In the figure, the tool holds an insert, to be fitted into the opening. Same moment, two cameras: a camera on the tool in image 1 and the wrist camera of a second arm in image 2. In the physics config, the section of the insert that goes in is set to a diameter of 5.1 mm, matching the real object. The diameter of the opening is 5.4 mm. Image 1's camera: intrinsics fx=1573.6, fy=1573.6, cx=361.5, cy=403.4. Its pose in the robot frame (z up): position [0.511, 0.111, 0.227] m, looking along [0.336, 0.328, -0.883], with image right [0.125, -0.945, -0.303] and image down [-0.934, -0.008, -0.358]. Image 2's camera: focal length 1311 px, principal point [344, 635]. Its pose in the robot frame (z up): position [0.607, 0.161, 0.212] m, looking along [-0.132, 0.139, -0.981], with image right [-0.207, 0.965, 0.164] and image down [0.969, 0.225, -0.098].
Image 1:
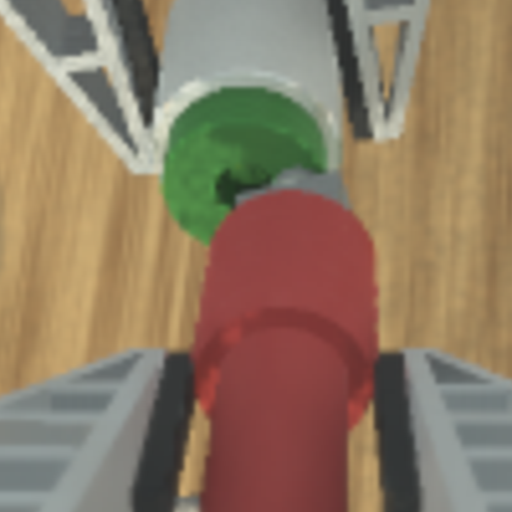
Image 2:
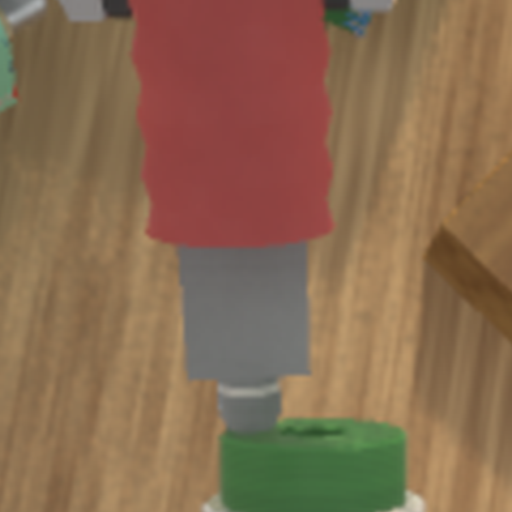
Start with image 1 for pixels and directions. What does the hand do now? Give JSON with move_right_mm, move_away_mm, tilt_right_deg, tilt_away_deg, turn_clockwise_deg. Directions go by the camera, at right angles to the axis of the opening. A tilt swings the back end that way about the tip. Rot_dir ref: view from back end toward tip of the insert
{"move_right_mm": -5.0, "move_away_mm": 1.0, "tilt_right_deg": 2, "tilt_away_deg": 10, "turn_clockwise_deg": 0}
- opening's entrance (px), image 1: [244, 190]
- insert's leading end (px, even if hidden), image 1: [298, 187]
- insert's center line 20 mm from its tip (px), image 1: [290, 292]
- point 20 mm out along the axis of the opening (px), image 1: [236, 331]
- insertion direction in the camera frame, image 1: [-0.02, -0.69, 0.73]
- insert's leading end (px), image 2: [250, 424]
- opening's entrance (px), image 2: [313, 430]
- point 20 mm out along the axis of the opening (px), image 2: [309, 171]
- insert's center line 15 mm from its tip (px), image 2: [241, 236]
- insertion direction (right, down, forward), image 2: [0.01, 0.95, 0.30]
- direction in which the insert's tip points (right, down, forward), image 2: [0.02, 0.88, 0.47]
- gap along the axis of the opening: 0.5 mm
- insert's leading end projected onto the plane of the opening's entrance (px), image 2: [251, 430]
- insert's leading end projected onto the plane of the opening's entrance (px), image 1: [298, 184]

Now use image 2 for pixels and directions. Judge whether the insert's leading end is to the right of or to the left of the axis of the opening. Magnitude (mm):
5.1 mm left

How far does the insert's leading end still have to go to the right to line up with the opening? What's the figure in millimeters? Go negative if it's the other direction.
5.1

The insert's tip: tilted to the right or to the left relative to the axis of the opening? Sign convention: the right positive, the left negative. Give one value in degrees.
1
